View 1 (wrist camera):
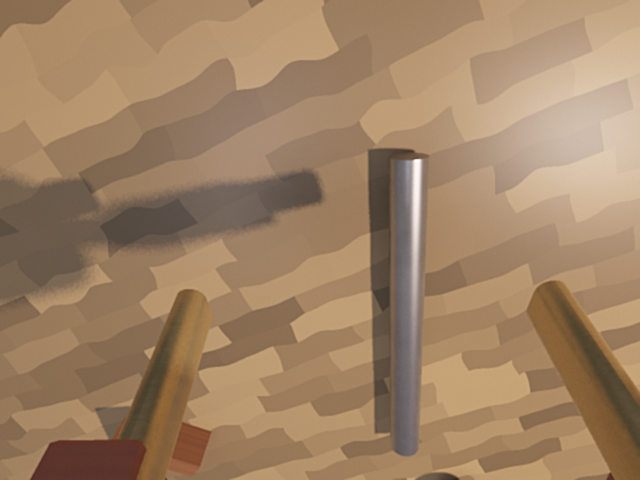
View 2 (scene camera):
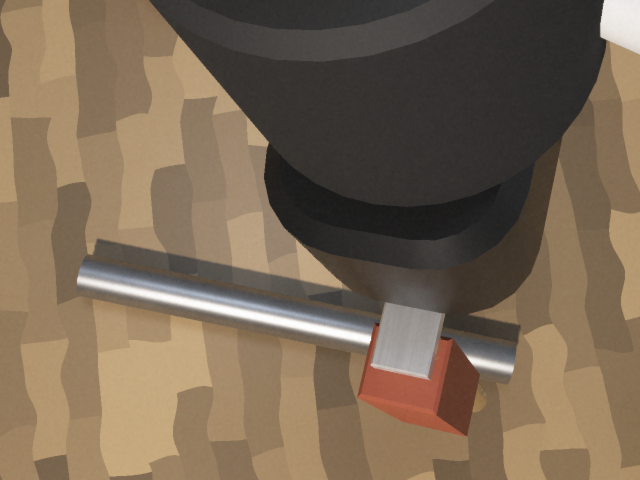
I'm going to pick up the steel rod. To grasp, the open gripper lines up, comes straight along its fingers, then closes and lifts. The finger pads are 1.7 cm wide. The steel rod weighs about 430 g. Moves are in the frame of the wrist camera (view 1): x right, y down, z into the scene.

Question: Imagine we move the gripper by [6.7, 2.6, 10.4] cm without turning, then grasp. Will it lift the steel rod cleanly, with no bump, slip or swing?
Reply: Yes.

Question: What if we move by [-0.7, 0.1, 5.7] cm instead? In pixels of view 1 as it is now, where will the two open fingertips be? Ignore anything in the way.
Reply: [229, 287] and [445, 282]

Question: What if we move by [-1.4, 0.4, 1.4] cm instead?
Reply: [181, 312] and [466, 306]

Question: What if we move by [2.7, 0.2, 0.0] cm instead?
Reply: [296, 313] and [618, 306]

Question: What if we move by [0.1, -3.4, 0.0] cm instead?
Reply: [212, 198] and [532, 188]

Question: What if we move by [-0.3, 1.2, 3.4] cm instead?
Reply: [227, 321] and [476, 316]

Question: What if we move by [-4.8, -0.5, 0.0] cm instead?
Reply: [58, 290] and [374, 282]

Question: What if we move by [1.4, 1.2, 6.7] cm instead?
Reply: [276, 307] and [482, 302]

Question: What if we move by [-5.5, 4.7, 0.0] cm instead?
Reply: [34, 457] and [349, 455]
